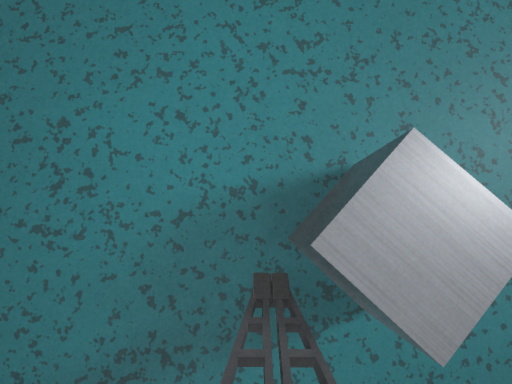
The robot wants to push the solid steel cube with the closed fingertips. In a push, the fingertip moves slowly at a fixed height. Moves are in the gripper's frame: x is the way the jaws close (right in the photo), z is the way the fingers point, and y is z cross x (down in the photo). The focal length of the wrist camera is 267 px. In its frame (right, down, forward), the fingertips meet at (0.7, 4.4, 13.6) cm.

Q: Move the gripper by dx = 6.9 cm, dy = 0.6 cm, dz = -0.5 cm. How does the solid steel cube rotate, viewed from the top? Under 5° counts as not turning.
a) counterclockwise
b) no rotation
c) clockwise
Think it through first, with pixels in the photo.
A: The push goes from (270, 277) to (405, 294).
In the photo, it goes mostly right.
The center of mass is at (385, 237). Projected to the push's height, it's at (369, 236).
The push's line passes below the center of mass.
Pushing right, below the center of mass, turns it counterclockwise.
Answer: a

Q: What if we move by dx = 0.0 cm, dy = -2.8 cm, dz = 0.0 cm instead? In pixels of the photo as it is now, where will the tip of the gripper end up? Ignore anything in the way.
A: (273, 234)

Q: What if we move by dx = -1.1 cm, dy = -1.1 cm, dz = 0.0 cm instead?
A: (248, 261)

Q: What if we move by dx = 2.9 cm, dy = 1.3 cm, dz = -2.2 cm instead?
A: (333, 333)
